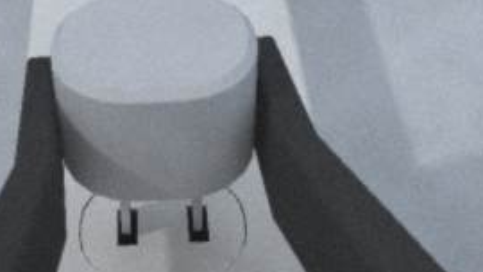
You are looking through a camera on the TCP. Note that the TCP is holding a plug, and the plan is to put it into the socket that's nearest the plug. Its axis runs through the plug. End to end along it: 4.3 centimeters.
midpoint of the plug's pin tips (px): (161, 219)
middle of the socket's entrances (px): (162, 225)
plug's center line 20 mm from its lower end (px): (158, 140)
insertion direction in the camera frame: [0.03, 0.79, 0.61]
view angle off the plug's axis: 41°
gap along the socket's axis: 0.7 mm
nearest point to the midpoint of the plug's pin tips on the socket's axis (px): (162, 222)
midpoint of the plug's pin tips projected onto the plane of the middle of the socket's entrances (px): (161, 222)

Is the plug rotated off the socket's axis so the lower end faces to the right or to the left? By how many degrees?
0°

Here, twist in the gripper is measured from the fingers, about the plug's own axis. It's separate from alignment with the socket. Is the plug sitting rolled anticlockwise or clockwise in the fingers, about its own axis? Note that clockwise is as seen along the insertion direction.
clockwise

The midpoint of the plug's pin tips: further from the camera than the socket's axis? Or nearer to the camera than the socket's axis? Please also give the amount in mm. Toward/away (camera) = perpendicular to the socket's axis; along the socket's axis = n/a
0.7 mm further

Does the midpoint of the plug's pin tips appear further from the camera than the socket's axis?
yes
